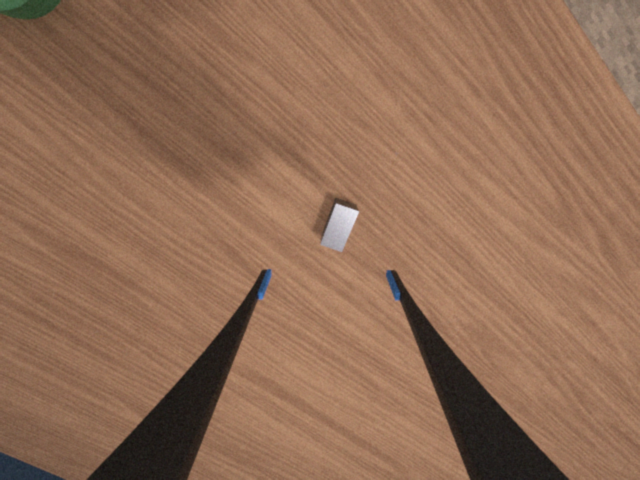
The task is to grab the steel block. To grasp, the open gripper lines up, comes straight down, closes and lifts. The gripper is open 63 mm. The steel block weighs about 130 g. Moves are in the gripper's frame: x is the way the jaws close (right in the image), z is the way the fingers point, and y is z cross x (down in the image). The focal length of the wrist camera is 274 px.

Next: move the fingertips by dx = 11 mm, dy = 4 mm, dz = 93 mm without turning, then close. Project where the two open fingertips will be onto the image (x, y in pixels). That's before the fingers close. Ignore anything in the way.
[304, 222] and [377, 222]

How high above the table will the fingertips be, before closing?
12 mm

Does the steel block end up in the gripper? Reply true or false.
true
